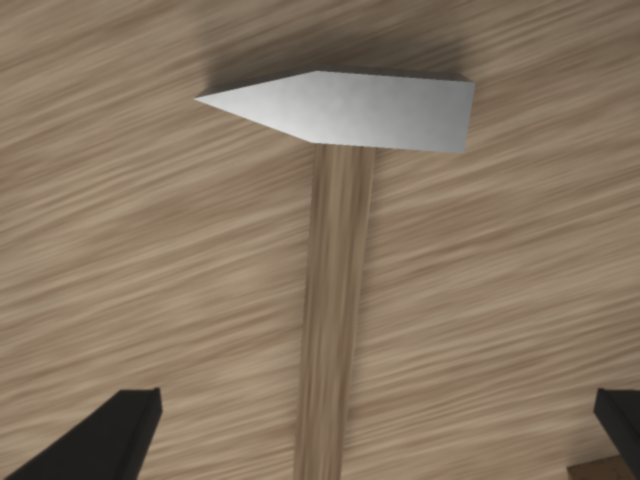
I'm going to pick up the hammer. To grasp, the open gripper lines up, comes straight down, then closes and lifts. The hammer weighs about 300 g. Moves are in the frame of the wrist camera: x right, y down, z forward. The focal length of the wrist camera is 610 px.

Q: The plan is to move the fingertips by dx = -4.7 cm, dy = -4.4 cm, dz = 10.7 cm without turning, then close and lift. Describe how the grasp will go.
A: A finger hits the hammer on the way in.

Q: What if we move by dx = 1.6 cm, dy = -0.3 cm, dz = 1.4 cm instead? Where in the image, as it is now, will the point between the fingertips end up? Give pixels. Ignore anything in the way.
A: (447, 367)
